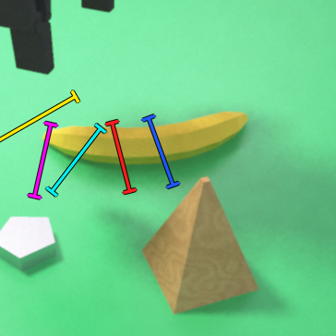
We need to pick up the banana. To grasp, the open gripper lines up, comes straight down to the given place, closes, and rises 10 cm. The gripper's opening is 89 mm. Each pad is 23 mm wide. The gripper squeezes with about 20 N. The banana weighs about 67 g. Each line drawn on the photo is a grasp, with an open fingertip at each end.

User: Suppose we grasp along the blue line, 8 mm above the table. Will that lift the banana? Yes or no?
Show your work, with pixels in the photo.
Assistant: Open fingertips: [148, 118] and [173, 185]
Way in: clear.
The fingers overlap it by 16 mm from their tips.
Width at the pads: 29 mm
Once gripped, the pads press on it head-on.
Weight: about 67 g
Center of mass: [154, 139], 9 mm horizontally from the middle of where it's gripped
The pads can hold that.
Answer: Yes
